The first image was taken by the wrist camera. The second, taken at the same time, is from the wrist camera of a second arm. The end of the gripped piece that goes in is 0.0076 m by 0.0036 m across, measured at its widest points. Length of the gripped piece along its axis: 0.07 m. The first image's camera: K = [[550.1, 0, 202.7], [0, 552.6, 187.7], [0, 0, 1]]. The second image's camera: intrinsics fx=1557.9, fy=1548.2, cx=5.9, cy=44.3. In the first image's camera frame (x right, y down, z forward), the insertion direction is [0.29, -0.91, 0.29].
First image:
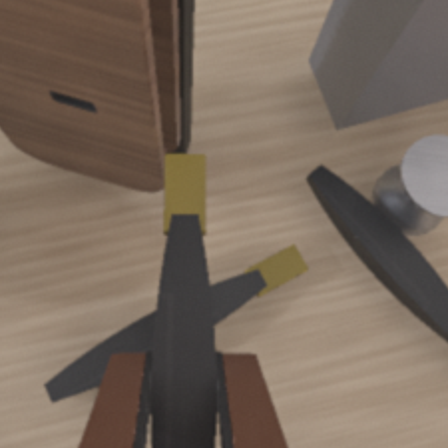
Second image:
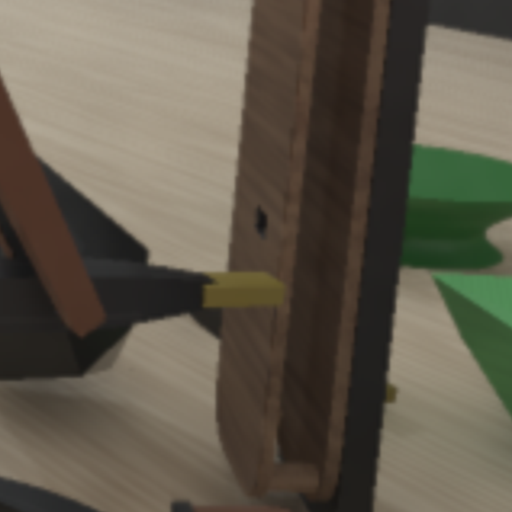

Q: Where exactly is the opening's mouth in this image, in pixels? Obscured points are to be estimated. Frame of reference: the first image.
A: (73,102)

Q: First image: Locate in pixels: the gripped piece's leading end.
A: (185,157)

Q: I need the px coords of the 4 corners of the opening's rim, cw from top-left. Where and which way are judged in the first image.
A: (50,91), (92,103), (95,112), (55,100)

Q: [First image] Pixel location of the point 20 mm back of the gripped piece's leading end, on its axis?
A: (184,264)

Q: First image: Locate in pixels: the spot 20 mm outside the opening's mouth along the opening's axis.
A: (31,205)

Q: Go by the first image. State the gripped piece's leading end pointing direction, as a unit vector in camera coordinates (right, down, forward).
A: [0.00, -0.95, 0.31]

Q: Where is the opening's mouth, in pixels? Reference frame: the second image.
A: (261,222)

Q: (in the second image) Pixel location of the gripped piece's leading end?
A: (273,288)

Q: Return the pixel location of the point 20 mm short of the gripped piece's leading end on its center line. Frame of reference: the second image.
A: (162,291)

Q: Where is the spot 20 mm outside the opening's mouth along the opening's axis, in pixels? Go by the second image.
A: (148,216)

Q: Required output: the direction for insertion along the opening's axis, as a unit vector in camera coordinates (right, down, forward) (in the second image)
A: [1.00, 0.06, 0.06]

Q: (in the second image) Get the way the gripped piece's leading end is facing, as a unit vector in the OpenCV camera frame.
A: [0.94, 0.03, 0.35]

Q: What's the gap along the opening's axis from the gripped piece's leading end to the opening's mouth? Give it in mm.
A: 2.2 mm

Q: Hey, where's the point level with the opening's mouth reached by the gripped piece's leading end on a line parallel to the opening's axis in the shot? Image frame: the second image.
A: (286,288)

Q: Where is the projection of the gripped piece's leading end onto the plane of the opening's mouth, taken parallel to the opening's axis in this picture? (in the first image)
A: (188,146)

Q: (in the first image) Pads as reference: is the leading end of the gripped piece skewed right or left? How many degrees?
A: 0°

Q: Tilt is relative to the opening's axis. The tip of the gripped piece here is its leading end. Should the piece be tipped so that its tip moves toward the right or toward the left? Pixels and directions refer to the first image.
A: Its tip should move toward the right.

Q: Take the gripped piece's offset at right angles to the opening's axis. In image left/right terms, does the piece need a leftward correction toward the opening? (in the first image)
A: Yes

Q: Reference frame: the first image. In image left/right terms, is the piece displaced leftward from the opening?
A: No

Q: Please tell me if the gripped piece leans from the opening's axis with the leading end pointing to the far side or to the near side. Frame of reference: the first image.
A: far side

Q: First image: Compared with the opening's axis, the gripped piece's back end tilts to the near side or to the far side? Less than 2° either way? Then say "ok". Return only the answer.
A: near side

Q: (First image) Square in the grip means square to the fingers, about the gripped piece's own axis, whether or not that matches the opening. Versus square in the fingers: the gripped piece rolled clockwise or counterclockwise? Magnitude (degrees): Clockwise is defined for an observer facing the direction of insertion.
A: 0°

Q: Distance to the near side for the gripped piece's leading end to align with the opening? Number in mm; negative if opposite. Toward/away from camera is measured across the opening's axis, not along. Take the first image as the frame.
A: 0.3

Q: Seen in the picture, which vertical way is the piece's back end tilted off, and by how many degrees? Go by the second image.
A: Down, 4°

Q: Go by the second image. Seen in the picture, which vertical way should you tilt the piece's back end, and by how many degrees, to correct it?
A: Up, 4°
